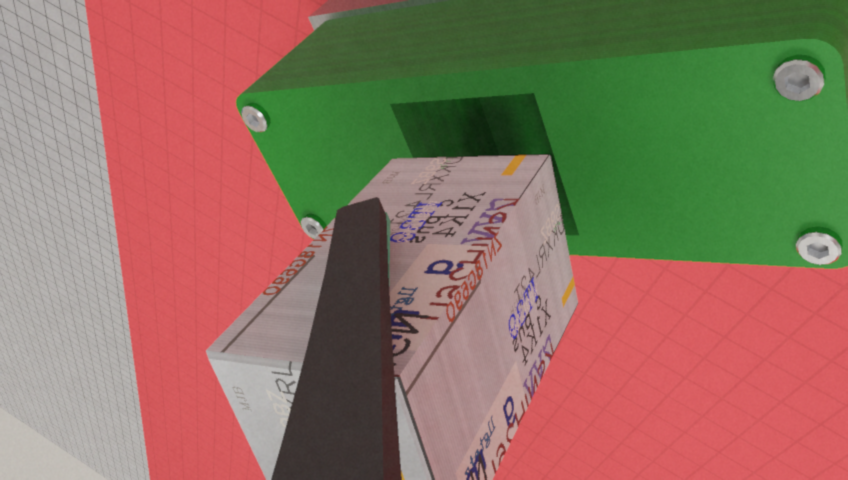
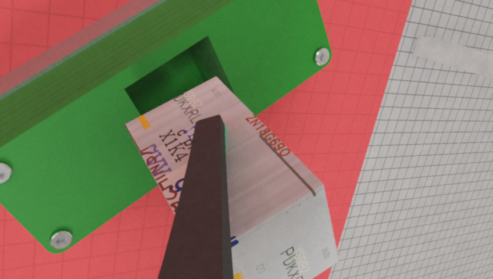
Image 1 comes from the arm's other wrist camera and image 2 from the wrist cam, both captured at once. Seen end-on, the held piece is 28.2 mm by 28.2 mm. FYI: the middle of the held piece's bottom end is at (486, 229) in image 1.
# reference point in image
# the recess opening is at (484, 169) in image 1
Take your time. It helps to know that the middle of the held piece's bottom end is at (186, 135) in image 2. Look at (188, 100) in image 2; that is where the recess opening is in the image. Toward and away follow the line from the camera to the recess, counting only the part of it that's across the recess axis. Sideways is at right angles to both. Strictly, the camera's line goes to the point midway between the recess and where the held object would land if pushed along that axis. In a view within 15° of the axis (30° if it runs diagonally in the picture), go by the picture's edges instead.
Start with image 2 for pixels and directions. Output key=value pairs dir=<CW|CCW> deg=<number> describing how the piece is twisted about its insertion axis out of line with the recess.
dir=CW deg=3
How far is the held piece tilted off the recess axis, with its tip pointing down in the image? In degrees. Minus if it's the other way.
-8
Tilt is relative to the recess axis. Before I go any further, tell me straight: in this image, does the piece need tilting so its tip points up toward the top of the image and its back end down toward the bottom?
No
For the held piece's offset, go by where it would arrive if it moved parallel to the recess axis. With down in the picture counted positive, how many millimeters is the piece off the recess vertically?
8.5 mm
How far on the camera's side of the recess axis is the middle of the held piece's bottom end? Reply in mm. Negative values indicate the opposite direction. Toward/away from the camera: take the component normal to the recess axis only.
+3.2
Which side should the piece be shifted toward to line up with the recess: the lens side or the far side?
the far side
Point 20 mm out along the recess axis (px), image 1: (435, 236)
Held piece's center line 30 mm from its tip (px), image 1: (409, 339)
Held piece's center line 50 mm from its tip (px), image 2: (273, 253)
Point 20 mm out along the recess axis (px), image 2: (216, 122)
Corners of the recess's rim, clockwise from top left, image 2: (124, 88), (207, 35), (242, 111), (169, 161)
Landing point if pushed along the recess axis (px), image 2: (164, 115)
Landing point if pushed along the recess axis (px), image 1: (526, 170)
